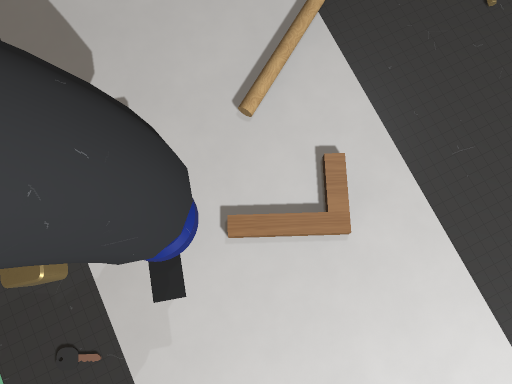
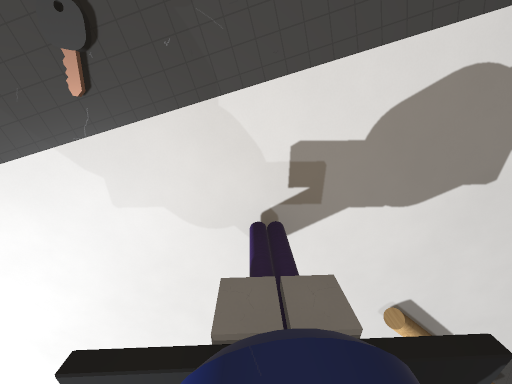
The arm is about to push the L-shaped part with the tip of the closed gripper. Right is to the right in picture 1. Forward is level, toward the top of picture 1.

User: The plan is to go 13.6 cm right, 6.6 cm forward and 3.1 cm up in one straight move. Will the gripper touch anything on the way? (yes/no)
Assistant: no
